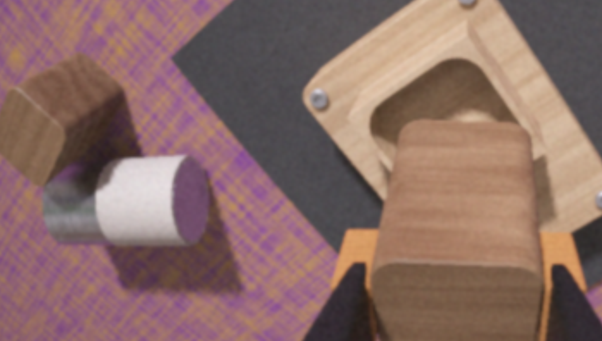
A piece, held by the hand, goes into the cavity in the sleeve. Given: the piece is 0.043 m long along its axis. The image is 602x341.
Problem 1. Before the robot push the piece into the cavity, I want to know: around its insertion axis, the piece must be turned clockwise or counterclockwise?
Counterclockwise
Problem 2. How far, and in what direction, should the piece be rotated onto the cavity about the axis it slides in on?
36 degrees counterclockwise
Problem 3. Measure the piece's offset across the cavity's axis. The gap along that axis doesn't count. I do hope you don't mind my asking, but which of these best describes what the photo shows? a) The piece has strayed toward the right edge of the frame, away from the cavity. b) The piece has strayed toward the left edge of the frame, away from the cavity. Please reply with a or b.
a
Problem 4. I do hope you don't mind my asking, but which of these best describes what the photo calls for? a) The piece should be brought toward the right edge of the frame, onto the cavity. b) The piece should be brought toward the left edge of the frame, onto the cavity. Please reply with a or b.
b
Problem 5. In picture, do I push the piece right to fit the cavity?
No
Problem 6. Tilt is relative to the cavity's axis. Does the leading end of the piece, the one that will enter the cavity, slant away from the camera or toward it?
toward
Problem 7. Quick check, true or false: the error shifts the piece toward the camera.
True
